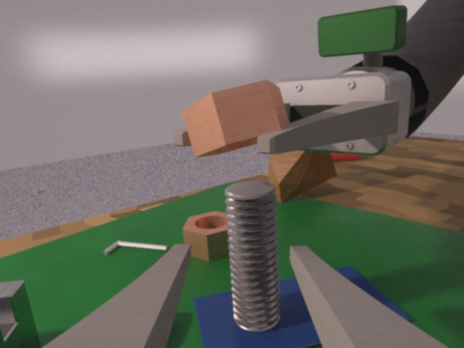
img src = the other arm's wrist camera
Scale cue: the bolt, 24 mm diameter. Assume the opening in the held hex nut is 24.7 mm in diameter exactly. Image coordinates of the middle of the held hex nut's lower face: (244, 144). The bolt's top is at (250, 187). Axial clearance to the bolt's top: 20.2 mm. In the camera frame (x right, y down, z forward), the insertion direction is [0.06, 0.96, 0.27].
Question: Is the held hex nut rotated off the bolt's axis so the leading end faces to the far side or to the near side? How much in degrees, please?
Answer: near side, 14°
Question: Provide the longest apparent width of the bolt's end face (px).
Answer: 48 px
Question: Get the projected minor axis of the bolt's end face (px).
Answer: 14 px
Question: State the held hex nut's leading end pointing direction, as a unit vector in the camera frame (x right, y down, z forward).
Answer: [0.27, 0.96, 0.02]
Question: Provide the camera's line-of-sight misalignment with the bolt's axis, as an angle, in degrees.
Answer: 73°
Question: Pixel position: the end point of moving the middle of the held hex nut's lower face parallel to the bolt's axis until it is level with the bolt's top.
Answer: (247, 188)
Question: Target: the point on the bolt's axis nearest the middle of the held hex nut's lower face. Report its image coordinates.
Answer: (247, 143)
